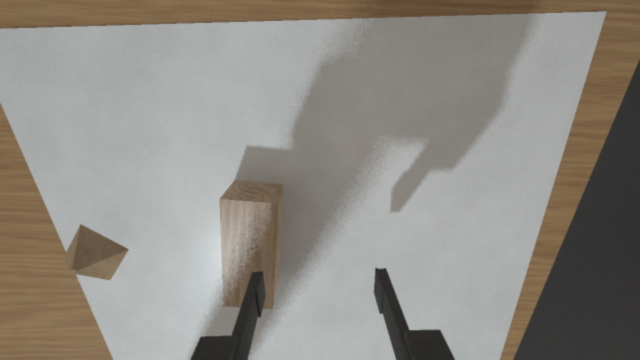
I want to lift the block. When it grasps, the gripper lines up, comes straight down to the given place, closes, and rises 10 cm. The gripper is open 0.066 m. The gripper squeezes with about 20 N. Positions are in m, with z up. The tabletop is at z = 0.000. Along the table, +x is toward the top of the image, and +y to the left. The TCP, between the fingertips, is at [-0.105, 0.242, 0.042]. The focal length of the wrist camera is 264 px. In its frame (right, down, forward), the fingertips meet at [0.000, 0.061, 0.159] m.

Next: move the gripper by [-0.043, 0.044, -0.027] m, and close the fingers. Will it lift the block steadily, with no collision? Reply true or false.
false

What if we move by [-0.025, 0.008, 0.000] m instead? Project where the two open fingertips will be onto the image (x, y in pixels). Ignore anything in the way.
[254, 315] and [358, 311]

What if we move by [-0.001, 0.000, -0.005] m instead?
[266, 278] and [372, 275]

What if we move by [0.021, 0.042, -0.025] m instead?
[204, 231] and [304, 228]

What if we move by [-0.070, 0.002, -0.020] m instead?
[273, 337] and [359, 334]

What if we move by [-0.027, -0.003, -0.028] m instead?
[278, 284] and [368, 281]

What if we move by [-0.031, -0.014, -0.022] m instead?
[292, 295] and [383, 292]
